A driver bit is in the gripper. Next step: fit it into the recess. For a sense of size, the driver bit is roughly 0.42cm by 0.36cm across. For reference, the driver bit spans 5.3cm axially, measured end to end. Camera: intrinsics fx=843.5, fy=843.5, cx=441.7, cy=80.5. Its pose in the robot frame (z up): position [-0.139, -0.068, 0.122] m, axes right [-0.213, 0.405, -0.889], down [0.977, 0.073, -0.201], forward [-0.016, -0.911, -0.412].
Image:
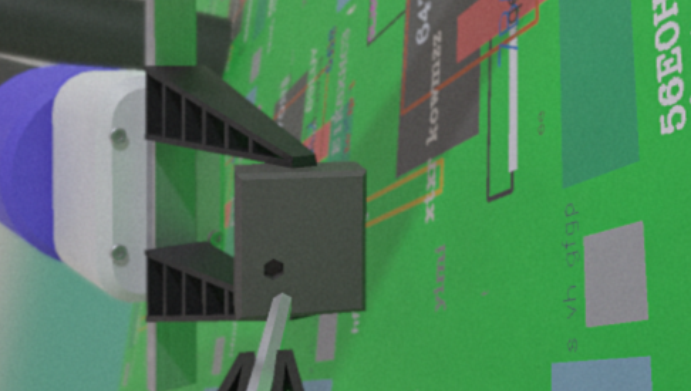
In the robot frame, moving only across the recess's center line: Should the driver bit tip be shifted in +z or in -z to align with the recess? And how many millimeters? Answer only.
+z, 1.7 mm
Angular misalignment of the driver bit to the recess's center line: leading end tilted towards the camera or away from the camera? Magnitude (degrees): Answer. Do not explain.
towards, 1°
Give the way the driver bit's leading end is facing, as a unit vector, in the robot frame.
[-0.10, -0.95, -0.30]
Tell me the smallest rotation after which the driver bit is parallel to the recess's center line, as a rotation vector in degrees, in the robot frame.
[-9, -1, 6]
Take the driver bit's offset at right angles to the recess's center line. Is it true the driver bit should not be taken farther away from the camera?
Yes
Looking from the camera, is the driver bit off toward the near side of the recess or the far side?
Far side
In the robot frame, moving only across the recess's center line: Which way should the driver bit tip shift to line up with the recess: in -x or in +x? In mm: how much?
-x, 3.5 mm
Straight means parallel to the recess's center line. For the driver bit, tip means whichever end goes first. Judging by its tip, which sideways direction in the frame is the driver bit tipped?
Right
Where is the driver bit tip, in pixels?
(282, 302)
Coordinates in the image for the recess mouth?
(273, 269)
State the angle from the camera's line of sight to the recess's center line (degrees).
15°
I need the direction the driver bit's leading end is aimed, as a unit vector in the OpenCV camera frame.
[-0.09, -0.11, 0.99]
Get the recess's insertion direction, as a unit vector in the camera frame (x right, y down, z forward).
[-0.27, -0.04, 0.96]
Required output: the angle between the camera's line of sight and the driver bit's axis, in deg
21°
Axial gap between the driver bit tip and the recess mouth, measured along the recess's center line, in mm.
11.6 mm
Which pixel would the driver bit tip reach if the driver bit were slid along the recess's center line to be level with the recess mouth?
(278, 286)
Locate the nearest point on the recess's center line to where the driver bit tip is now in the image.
(278, 284)
